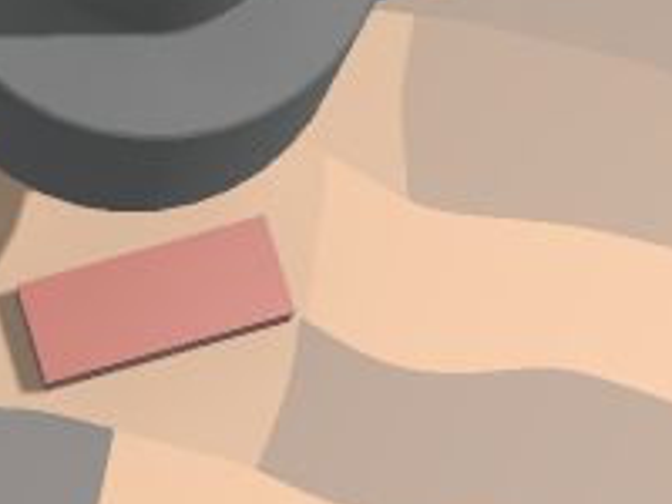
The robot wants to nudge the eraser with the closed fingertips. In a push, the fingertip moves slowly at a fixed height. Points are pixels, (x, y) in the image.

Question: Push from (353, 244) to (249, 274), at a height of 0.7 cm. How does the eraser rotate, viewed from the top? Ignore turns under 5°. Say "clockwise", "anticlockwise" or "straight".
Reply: straight
